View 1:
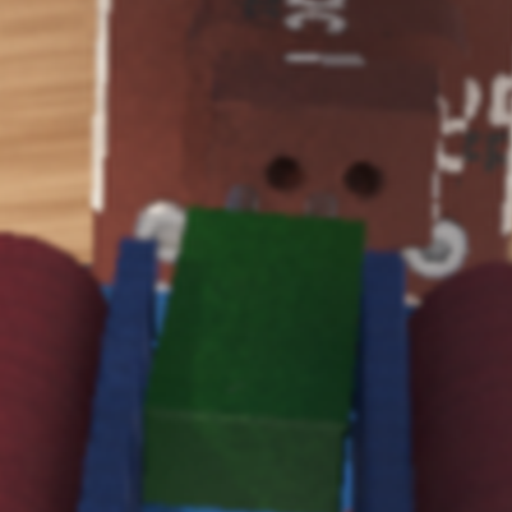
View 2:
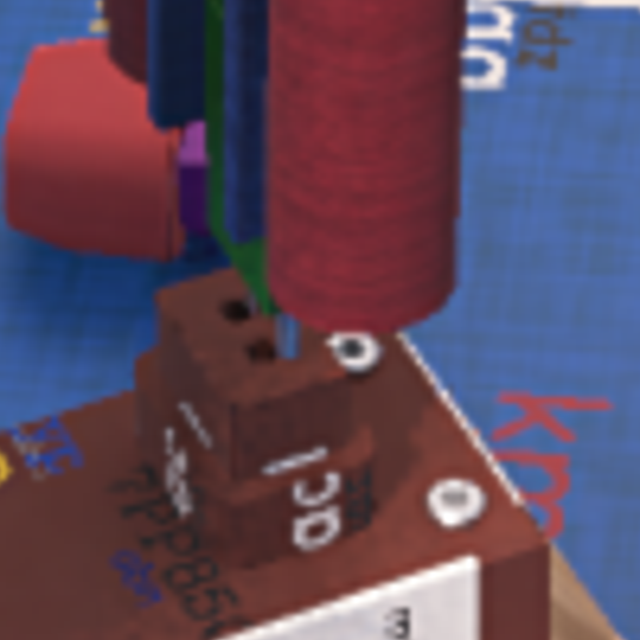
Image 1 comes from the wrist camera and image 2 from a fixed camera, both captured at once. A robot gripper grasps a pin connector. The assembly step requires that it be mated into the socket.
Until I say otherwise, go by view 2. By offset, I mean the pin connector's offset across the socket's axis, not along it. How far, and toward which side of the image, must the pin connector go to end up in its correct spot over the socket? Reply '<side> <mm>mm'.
left 1.9mm

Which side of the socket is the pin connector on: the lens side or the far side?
the lens side

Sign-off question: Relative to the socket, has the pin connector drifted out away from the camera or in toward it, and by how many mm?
In toward the camera, 1.9 mm

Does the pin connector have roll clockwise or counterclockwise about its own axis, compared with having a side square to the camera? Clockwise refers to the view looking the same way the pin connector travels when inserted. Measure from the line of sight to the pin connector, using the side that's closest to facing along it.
counterclockwise

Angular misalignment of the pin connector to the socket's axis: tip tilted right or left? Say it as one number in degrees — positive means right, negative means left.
-1

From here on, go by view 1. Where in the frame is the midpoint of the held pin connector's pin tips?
[283, 201]

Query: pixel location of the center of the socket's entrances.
[322, 178]

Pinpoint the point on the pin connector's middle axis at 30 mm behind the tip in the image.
[243, 455]

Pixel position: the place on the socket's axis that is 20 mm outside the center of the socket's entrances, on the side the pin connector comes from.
[318, 335]

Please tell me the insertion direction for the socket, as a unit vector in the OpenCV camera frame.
[0.01, -0.35, 0.94]

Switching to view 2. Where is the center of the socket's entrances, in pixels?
[250, 328]

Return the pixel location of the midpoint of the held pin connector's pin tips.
[274, 329]

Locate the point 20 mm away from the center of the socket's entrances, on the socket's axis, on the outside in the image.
[243, 129]

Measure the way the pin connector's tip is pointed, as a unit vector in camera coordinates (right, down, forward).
[0.04, 0.73, 0.68]

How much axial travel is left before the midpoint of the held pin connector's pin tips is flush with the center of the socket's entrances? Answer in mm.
1.6 mm

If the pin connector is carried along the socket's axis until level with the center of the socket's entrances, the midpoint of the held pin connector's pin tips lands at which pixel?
[275, 344]

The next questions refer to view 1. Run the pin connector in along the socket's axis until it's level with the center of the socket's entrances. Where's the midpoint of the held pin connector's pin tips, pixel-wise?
[283, 190]
